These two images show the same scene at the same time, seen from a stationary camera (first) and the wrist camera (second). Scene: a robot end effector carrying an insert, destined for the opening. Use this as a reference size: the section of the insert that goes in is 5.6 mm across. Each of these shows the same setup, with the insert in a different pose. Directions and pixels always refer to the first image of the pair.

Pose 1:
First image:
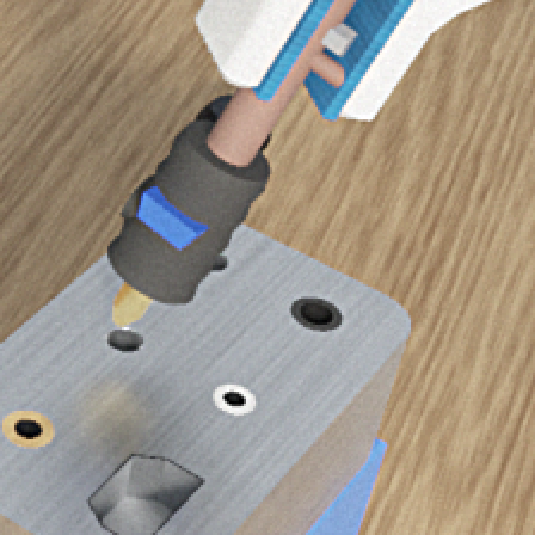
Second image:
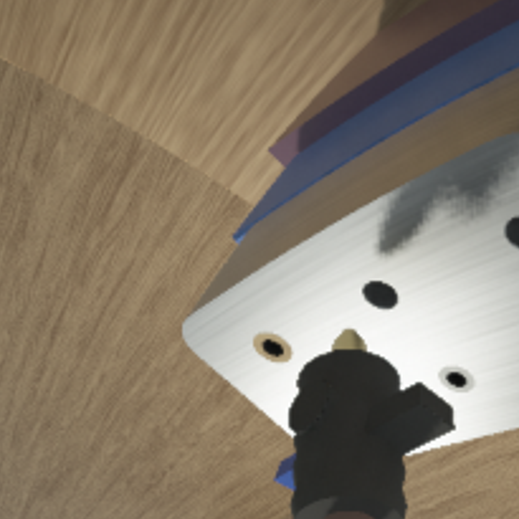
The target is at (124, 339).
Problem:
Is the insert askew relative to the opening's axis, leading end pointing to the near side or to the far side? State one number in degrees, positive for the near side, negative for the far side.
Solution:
7

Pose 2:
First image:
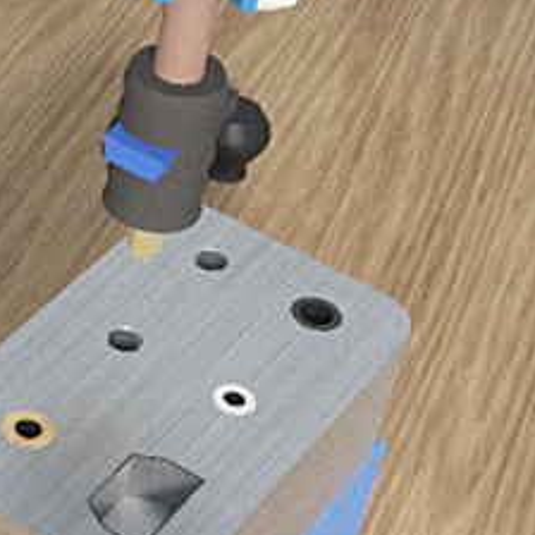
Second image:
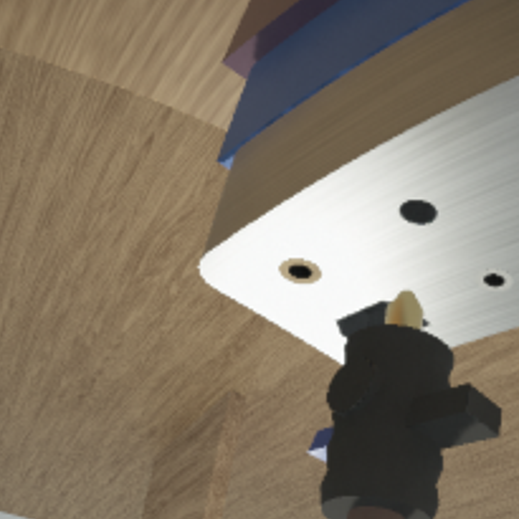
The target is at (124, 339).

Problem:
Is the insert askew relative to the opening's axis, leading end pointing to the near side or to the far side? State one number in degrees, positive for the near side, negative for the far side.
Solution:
0

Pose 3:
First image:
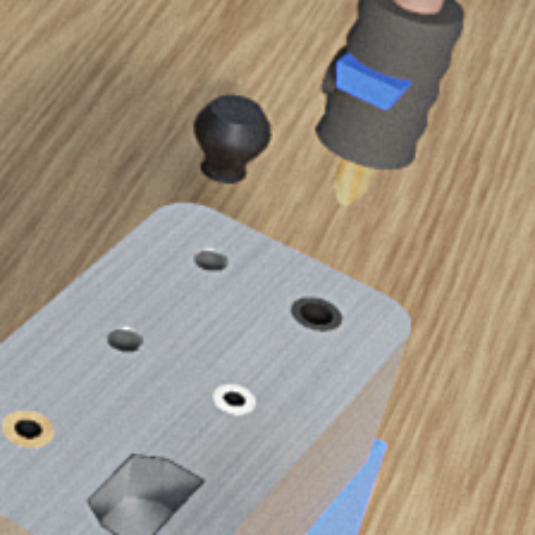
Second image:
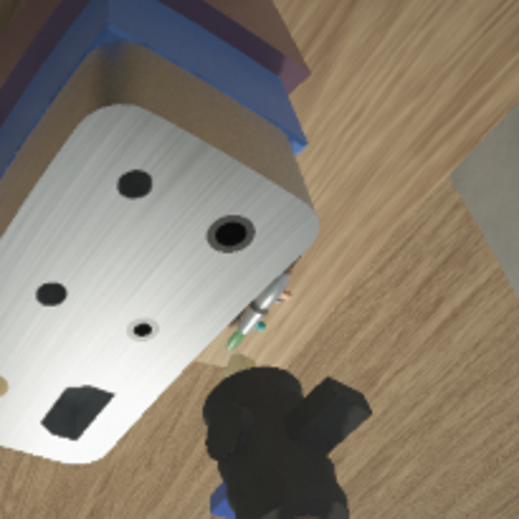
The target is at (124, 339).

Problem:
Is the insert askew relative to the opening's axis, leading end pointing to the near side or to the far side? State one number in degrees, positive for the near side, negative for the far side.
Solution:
5

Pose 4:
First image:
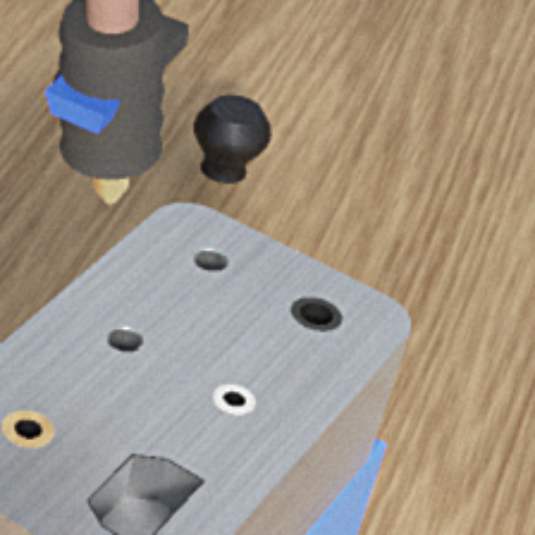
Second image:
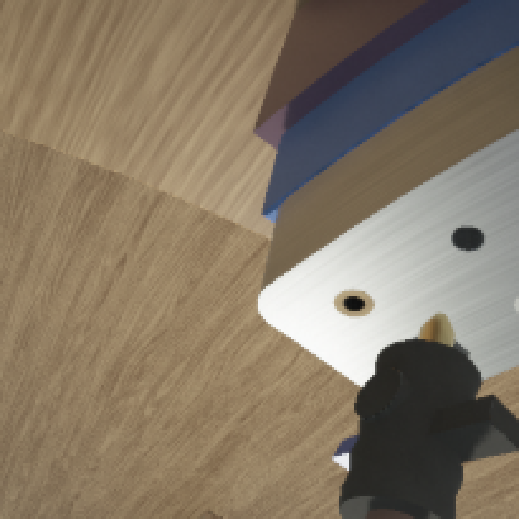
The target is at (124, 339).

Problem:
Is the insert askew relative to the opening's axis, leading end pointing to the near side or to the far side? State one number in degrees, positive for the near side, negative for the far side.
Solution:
-7

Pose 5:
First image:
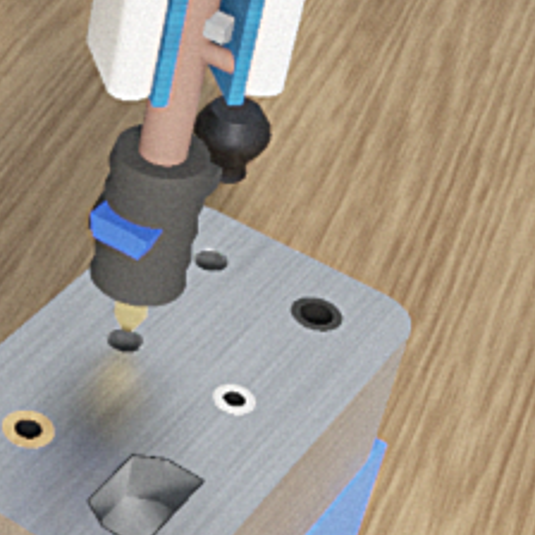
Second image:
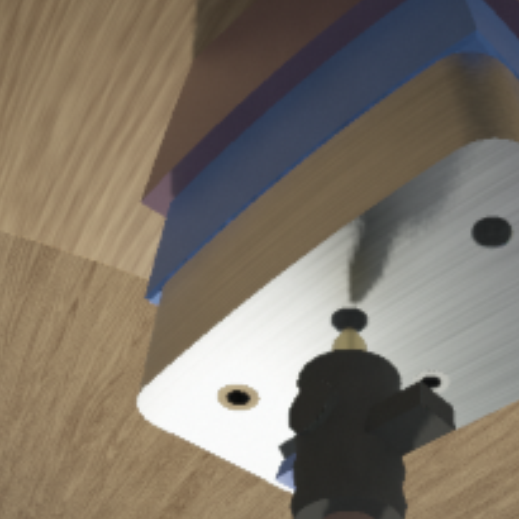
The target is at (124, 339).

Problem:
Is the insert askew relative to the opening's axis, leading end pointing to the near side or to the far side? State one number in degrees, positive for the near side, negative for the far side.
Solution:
0
